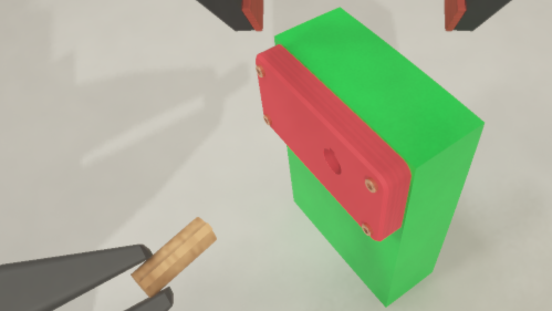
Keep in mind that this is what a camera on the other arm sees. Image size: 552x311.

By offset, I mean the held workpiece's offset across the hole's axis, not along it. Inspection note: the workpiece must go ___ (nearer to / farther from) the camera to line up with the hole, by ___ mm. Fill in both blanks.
Farther from, 2 mm
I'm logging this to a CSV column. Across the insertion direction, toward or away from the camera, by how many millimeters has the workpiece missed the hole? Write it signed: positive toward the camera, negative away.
2
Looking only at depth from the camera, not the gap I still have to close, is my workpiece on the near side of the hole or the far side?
It's on the near side.
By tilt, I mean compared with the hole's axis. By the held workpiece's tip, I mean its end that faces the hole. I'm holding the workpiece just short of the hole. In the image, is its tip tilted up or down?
Up
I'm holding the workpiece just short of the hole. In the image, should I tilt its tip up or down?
Down
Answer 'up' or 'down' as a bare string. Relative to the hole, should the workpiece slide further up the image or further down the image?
down
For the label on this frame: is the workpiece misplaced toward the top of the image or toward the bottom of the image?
Top
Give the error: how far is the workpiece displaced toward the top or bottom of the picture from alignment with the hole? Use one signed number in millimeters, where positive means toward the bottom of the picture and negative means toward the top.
-2 mm
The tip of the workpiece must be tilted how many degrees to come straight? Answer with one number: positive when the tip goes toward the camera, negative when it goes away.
+9°
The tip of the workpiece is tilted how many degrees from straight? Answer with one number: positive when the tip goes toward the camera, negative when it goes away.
-9°
